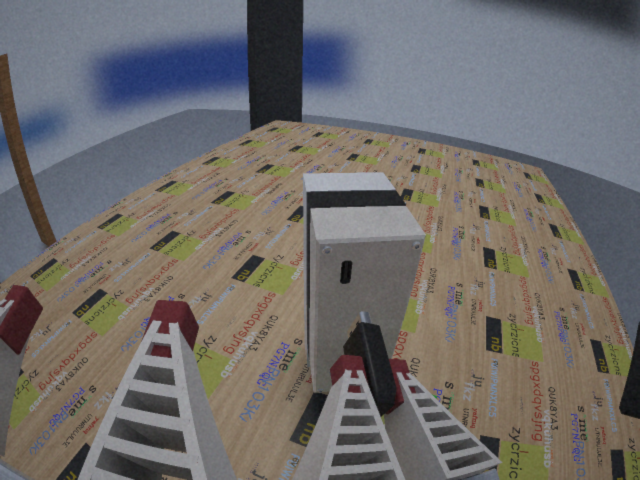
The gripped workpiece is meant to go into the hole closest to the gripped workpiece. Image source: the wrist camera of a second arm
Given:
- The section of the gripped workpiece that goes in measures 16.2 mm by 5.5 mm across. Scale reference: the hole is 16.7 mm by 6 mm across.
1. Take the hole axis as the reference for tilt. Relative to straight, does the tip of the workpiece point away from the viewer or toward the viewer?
away

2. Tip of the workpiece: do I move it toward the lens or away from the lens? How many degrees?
Toward the lens, 2°

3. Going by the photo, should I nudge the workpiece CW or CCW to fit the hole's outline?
Nudge it 20° CCW.

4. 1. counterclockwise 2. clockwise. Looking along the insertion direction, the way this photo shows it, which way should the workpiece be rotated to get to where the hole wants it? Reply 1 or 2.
1

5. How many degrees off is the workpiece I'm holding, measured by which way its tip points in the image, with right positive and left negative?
2°

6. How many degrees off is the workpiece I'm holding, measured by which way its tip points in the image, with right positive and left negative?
2°

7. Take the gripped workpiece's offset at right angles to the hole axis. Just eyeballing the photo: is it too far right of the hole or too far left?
It's too far left.

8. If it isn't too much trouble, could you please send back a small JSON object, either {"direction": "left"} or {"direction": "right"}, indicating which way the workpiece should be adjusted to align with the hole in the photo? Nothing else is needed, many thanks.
{"direction": "right"}

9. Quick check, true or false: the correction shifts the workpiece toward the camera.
True

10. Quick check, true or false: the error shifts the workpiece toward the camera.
False

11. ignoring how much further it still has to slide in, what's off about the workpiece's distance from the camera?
it's too far
